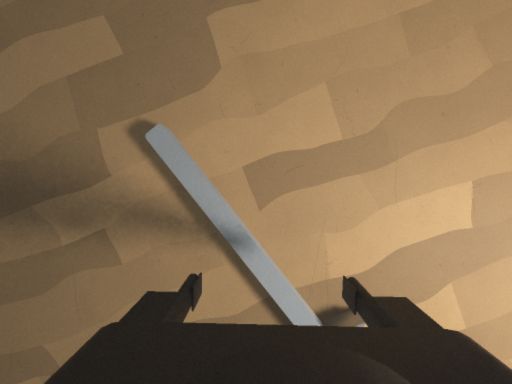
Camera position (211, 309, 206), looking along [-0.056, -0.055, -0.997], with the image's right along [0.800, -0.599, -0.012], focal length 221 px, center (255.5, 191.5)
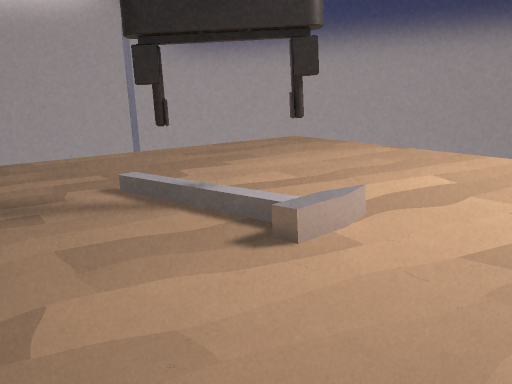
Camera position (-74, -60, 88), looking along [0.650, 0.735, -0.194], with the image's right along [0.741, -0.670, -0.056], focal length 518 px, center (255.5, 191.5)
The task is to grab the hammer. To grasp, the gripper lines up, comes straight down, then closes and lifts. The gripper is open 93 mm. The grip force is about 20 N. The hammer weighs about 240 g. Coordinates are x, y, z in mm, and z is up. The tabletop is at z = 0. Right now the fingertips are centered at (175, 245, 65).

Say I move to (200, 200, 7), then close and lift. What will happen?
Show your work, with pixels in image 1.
Open fingertips: (268, 275) and (369, 277)
Their height above the table: 7 mm
Way in: a finger hits the hammer at (268, 271).
Answer: A finger hits the hammer on the way in.

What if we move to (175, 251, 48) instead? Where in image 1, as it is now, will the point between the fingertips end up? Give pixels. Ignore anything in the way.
(265, 267)

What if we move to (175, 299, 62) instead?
(223, 220)

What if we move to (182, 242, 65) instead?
(283, 283)
